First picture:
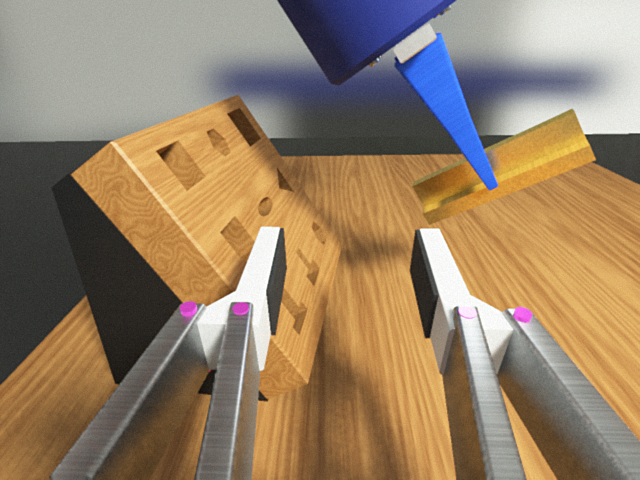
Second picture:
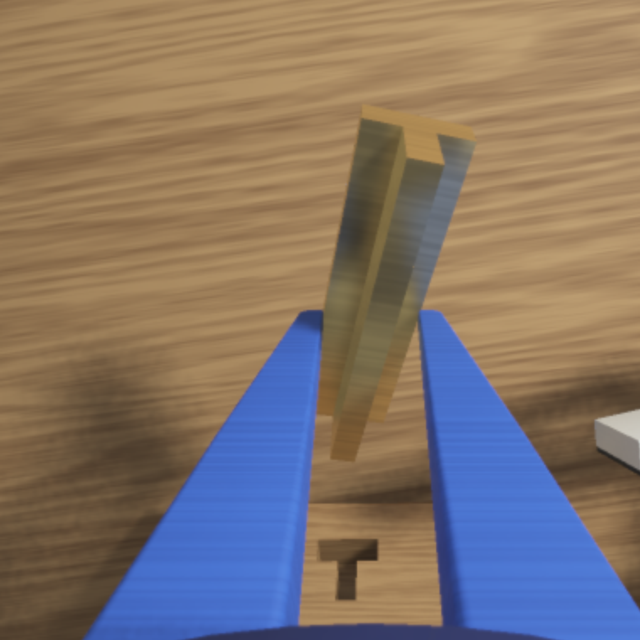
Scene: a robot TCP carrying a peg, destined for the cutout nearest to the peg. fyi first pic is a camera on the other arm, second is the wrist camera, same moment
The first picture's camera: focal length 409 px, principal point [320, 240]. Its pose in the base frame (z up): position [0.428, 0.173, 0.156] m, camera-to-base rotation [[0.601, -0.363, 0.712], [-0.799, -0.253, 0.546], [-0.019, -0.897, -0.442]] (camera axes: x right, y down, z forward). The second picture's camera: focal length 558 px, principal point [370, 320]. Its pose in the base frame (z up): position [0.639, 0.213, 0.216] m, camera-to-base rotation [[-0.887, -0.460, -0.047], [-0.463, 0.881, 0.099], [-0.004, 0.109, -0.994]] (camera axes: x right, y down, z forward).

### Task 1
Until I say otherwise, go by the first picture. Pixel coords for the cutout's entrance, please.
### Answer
[307, 264]

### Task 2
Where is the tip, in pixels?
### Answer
[422, 200]

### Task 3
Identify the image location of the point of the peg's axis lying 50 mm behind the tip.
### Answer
[517, 158]

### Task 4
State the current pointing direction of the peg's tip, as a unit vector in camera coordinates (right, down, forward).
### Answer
[-0.77, 0.34, 0.54]

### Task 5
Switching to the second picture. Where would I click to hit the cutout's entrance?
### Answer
[346, 568]

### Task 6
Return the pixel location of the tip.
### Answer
[343, 427]

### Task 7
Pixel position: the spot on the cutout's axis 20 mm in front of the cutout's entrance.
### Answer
[344, 538]

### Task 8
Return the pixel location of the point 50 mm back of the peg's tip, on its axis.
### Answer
[386, 267]

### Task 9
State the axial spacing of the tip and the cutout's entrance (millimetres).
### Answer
79.0 mm

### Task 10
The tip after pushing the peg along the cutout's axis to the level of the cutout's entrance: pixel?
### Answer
[352, 577]

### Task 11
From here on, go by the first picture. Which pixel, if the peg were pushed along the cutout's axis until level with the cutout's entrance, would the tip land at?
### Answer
[303, 261]

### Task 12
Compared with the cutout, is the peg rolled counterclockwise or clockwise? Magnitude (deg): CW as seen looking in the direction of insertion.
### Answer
0°

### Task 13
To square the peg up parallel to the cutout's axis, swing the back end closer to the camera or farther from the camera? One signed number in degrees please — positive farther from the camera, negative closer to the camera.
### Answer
11

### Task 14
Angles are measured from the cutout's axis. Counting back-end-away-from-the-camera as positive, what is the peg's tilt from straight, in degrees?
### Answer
-11 degrees

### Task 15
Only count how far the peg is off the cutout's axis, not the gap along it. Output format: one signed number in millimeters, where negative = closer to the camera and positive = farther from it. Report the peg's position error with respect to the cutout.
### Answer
-2.9

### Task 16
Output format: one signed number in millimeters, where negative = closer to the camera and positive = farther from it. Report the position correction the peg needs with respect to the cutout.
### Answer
2.9

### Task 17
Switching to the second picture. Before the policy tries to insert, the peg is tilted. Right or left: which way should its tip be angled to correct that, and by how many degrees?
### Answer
Right, 12 degrees

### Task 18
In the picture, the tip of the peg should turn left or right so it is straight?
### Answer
right
